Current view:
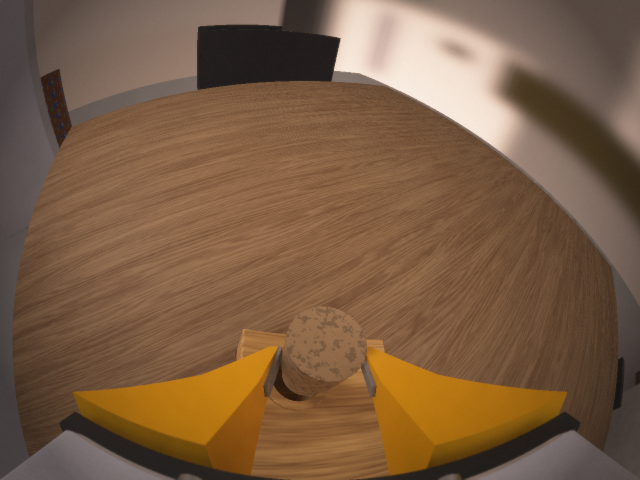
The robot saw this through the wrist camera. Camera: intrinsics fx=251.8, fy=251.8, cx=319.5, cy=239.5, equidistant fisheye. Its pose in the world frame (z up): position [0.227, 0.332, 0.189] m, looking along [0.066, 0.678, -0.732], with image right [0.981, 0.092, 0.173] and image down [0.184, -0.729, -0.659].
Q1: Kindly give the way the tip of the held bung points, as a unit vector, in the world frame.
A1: [-0.07, -0.09, -0.99]
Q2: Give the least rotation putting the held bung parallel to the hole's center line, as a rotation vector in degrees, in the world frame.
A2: [3, 7, -1]
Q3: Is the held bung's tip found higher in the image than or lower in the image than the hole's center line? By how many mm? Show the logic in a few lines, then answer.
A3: Tip at (304,374), hole at (297,375)
Gap along the axis ≈ 7.5 mm
Pushed straight in, it lands at (299,376)
Its miss has a component of 1.1 px toward the bottom of the picture
Scale that way ≈ 1.89 px/mm
Offset = 1.1 / 1.89 = 0.6 mm
Final answer: Lower, 0.6 mm
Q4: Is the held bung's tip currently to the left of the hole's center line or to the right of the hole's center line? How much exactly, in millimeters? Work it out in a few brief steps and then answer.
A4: Tip at (304,374), hole at (297,375)
Gap along the axis ≈ 7.5 mm
Pushed straight in, it lands at (299,376)
Its miss has a component of 2.2 px to the right
Scale that way ≈ 1.95 px/mm
Offset = 2.2 / 1.95 = 1.1 mm
Final answer: Right, 1.1 mm
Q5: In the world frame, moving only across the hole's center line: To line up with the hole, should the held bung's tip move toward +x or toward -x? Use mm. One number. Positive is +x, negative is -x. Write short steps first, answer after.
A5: Move to the right ≈ -1.1 mm, along [0.98, 0.09, -0.19]
Move toward the bottom of the picture ≈ -0.6 mm, along [0.09, -1.00, 0.01]
x: -1.1 × 0.98 + -0.6 × 0.09 = -1.1 mm
Final answer: -1.1
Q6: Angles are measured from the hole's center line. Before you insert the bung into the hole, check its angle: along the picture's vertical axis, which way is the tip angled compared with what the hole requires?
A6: Down
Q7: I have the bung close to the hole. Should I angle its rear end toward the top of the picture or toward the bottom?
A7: Bottom
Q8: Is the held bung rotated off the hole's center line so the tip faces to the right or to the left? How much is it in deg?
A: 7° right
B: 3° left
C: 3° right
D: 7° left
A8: A
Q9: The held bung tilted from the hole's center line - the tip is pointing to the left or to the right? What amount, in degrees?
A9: Right, 7°
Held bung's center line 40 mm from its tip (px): (327,342)
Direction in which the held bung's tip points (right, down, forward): [-0.25, 0.71, 0.66]
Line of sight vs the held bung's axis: 19°
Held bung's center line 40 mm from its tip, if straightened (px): (340,351)
